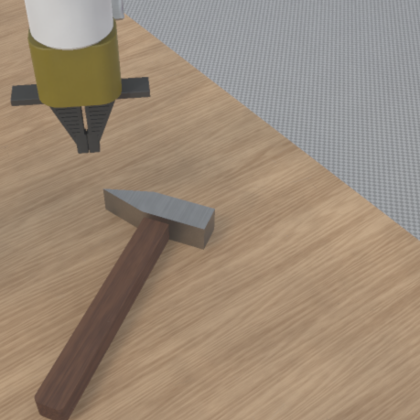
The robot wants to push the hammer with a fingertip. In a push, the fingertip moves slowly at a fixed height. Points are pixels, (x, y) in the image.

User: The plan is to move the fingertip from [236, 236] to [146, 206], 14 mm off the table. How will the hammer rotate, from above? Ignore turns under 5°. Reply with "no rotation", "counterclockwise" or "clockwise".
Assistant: counterclockwise
